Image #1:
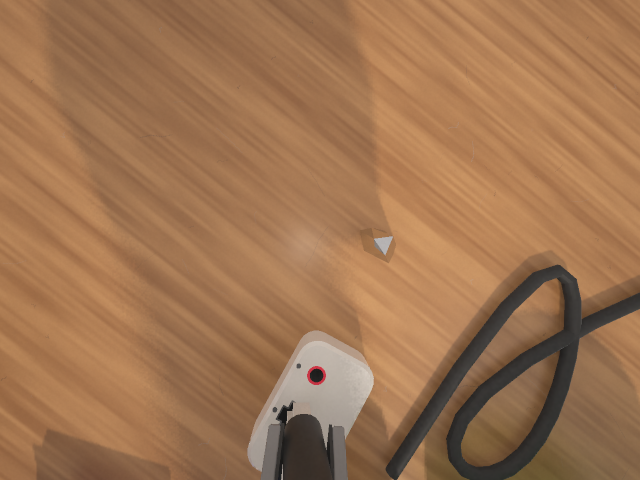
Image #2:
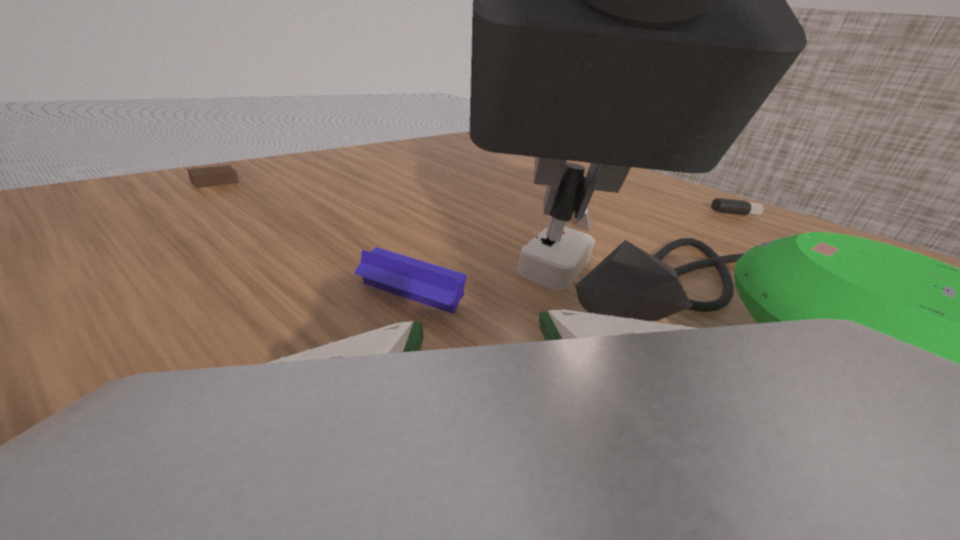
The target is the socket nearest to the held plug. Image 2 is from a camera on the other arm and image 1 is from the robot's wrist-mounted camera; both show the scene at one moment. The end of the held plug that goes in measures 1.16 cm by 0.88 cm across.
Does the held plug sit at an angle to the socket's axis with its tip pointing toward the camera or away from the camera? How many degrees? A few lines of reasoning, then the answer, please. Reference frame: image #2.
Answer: If it were straight, the held plug would be seen about 66° from end-on
It's seen about 70° from end-on
Its back end leans 70 - 66 = 4° away from the camera, so its tip points toward the camera
Answer: Toward, 4°

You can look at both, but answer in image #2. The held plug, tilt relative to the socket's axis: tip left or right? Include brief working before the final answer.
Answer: Tip at (553, 237)
30 mm back along its center line: (566, 193)
If it were straight, that would be at (564, 194)
The difference has a component of 2.4 px right
At about 1.64 px/mm, that's 2.4 / 1.64 = 1.5 mm
Its back end leans asin(1.5 / 30) = 3° that way, so its tip points left
Answer: Left

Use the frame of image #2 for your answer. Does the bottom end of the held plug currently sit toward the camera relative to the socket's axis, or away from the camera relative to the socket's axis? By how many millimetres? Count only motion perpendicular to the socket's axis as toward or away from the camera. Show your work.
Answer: Image #2: tip at (553, 237), socket at (548, 241)
Image #1: tip at (300, 417), socket at (292, 419)
Let g be the gap along the axis, d the offset away from image #2's camera, and s the offset to the right in image #2
s ≈ 2.6 mm
In image #2 it looks 3.3 mm out along the axis: 0.91 g + 0.42 d = 3.3
In image #1 it looks -0.8 mm out along the axis: 0.5 g - 0.85 d + 0.14 s = -0.8
Solving: g = 2.4 mm, d = 2.8 mm
Answer: Away, 2.8 mm

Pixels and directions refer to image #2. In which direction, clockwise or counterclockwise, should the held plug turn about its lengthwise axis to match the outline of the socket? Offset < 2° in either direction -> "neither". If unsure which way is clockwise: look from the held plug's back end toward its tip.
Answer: Clockwise

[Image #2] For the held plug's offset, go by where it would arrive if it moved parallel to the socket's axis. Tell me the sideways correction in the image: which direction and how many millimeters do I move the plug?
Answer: Left, 2.6 mm

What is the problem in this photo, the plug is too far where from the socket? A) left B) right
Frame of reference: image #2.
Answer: B
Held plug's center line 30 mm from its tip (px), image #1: (305, 468)
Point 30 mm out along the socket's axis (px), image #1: (288, 475)
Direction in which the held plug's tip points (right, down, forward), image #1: [-0.12, 0.08, 0.99]
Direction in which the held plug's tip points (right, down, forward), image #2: [-0.18, 0.87, 0.46]
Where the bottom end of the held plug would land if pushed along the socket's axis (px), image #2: (553, 240)
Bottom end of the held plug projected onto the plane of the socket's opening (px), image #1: (300, 413)
